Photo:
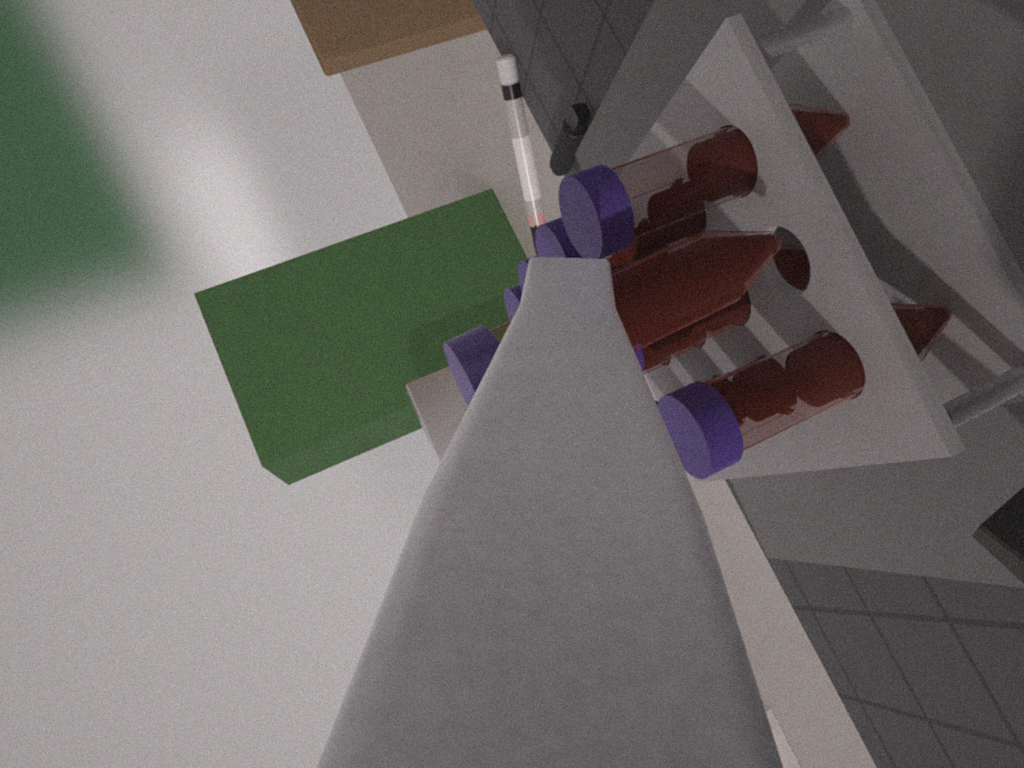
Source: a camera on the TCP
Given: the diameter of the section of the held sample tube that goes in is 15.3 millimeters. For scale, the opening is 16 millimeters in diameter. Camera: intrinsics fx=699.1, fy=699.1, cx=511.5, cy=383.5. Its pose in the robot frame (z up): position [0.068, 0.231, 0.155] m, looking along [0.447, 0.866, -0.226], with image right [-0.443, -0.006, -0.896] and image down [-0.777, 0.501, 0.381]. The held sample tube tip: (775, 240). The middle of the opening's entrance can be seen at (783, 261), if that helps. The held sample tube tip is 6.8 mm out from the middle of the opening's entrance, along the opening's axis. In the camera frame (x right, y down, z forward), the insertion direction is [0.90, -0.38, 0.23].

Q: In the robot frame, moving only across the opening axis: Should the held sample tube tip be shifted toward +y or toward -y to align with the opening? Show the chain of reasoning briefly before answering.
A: Move toward the bottom of the picture ≈ 4.9 mm, along [-0.88, 0.48, 0.00]
Move further from the camera ≈ 9.5 mm, along [0.48, 0.88, 0.00]
y: 4.9 × 0.48 + 9.5 × 0.88 = 10.7 mm
Final answer: +y

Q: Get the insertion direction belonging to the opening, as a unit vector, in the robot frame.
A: [0.00, 0.00, -1.00]

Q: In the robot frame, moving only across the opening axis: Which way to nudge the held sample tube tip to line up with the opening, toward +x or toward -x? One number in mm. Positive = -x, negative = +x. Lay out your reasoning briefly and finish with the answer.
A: Move toward the bottom of the picture ≈ 4.9 mm, along [-0.88, 0.48, 0.00]
Move further from the camera ≈ 9.5 mm, along [0.48, 0.88, 0.00]
x: 4.9 × -0.88 + 9.5 × 0.48 = 0.2 mm
Final answer: -0.2

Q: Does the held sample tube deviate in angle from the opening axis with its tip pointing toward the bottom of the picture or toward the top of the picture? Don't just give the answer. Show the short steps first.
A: Tip at (775, 240)
50 mm back along its center line: (559, 343)
If it were straight, that would be at (556, 330)
The difference has a component of 12.7 px toward the bottom of the picture
At about 5.35 px/mm, that's 12.7 / 5.35 = 2.4 mm
Its rear end leans asin(2.4 / 50) = 3° that way, so its tip points toward the top of the picture
Final answer: up

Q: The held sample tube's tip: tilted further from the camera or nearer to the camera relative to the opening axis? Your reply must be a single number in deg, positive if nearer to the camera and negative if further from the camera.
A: 2

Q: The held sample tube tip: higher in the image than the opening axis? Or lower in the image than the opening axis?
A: higher

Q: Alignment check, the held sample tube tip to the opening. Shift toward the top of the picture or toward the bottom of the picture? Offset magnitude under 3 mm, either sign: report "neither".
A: down

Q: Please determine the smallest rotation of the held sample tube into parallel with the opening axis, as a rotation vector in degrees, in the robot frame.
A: [3, 1, 0]

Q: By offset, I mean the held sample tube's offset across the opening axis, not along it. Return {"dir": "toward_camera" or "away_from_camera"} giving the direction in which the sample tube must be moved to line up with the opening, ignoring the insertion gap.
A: {"dir": "away_from_camera"}

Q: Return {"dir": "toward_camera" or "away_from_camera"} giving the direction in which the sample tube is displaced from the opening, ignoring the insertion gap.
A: {"dir": "toward_camera"}
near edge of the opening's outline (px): (806, 252)
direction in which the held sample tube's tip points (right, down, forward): [0.88, -0.43, 0.19]
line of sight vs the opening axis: 54°
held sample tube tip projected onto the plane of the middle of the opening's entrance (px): (802, 229)
